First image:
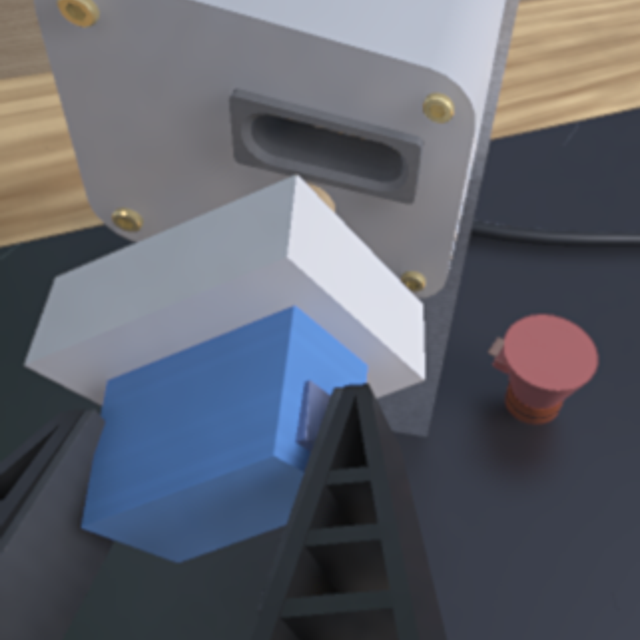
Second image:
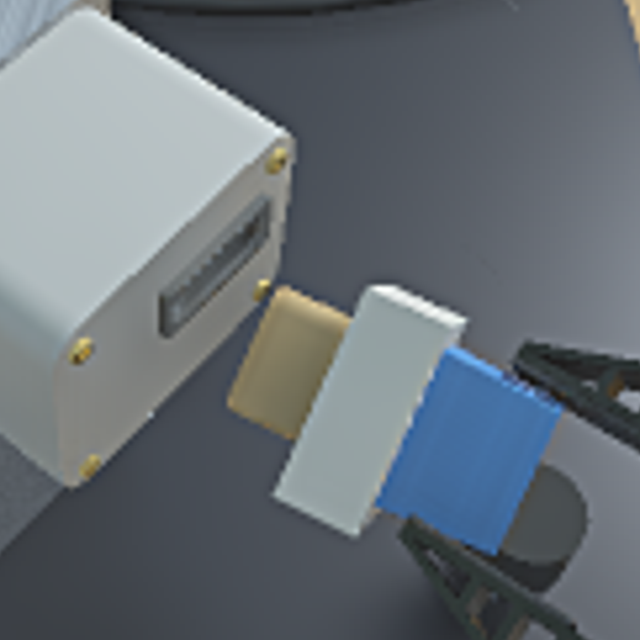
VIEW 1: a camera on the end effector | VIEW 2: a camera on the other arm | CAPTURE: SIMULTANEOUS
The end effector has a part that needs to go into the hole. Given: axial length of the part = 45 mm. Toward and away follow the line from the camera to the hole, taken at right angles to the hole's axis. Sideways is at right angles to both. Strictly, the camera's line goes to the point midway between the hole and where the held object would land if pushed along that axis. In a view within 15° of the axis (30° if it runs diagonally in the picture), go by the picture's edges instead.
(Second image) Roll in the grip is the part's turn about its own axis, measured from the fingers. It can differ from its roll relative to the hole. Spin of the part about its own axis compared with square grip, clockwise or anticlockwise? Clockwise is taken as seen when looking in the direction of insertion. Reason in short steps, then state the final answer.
Across its leading end, its midline runs from [229, 404] to [279, 289]
Square in the fingers, that would run from [226, 404] to [282, 291]
So it's rolled about 14° anticlockwise
Answer: anticlockwise

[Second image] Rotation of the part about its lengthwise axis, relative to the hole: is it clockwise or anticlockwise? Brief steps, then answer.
Across its leading end, its midline runs from [229, 404] to [279, 289]
Matched to the hole, that would run from [224, 396] to [282, 300]
So it's rolled about 38° anticlockwise
Answer: anticlockwise

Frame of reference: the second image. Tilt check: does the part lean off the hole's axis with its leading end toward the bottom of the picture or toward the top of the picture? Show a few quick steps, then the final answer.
Leading end at [254, 347]
30 mm back along its center line: [434, 433]
If it were straight, that would be at [415, 462]
The difference has a component of 34.8 px toward the top of the picture
At about 6.8 px/mm, that's 34.8 / 6.8 = 5.1 mm
Its rear end leans asin(5.1 / 30) = 10° that way, so its leading end points toward the bottom of the picture
Answer: down

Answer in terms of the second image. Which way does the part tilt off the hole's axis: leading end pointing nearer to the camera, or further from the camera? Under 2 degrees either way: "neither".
nearer

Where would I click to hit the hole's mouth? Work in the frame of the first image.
[327, 154]

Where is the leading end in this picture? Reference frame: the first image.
[265, 219]

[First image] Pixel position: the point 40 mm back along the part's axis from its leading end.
[228, 471]

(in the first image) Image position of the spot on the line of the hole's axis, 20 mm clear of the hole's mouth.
[287, 245]

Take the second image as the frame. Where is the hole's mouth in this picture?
[220, 268]

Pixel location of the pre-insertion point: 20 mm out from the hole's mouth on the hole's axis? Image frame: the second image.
[323, 340]

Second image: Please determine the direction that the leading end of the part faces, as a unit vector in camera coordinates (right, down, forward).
[-0.87, -0.40, 0.28]

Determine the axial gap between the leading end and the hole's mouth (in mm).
11.4 mm

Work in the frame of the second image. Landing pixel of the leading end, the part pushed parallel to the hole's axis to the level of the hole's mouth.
[197, 306]

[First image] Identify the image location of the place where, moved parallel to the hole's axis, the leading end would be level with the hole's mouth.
[288, 170]

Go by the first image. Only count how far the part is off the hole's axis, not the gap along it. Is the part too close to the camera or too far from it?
Too far
